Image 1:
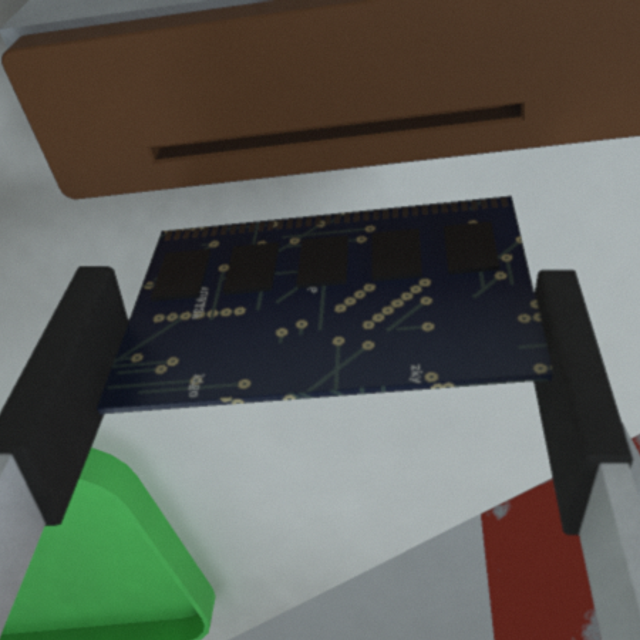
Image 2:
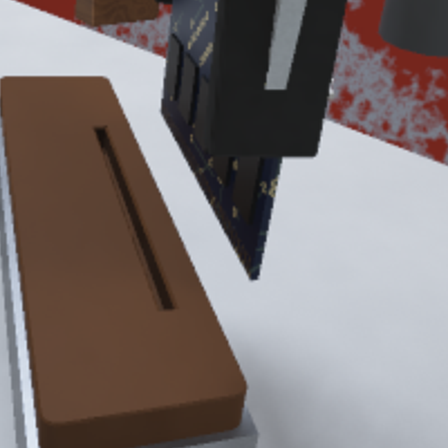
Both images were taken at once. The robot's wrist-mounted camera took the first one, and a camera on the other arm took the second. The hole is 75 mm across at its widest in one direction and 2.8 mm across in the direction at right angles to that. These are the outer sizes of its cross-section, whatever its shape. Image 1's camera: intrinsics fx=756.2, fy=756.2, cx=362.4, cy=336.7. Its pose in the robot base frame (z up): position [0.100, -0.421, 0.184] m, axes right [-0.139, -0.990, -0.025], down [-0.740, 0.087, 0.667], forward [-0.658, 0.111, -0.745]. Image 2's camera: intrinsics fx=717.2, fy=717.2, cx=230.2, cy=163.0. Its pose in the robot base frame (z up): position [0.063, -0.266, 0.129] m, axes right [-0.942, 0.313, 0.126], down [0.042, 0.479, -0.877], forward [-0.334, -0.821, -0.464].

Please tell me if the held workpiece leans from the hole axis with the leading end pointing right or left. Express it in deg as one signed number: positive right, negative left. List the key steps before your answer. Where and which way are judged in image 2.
Leading end at (200, 181)
10 mm back along its center line: (205, 141)
If it were straight, that would be at (204, 141)
The difference has a component of 0.8 px right
At about 4.56 px/mm, that's 0.8 / 4.56 = 0.2 mm
Its back end leans asin(0.2 / 10) = 1° that way, so its leading end points left
=> -1
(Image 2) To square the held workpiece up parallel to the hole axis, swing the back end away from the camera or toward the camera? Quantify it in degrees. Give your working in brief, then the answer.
Leading end at (200, 181)
10 mm back along its center line: (205, 141)
If it were straight, that would be at (204, 141)
The difference has a component of 0.2 px away from the camera
At about 2.03 px/mm, that's 0.2 / 2.03 = 0.1 mm
Its back end leans asin(0.1 / 10) = 1° that way, so its leading end points toward the camera
=> toward, 1°
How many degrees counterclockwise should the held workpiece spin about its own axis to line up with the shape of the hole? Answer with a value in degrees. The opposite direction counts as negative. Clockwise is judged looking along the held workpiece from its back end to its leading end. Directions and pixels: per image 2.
1
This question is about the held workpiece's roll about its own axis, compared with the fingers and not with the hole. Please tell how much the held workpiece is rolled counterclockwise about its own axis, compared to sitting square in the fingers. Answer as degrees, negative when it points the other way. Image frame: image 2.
7
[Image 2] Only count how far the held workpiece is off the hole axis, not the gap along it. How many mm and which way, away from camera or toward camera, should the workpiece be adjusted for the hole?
2.5 mm toward the camera.
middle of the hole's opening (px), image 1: (331, 133)
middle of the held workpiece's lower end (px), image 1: (333, 216)
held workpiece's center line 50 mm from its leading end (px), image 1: (319, 391)
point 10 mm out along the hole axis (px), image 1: (328, 158)
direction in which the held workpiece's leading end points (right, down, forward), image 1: [0.02, -0.68, 0.73]
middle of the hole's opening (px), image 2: (127, 200)
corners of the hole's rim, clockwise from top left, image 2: (95, 127), (105, 127), (174, 305), (159, 307)
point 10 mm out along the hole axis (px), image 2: (130, 160)
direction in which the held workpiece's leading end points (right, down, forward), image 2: [-0.14, 0.88, 0.45]
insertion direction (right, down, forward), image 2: [-0.13, 0.88, 0.46]
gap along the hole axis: 5.1 mm
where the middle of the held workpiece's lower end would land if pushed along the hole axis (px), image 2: (197, 200)
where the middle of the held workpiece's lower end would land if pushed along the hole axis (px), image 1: (334, 203)
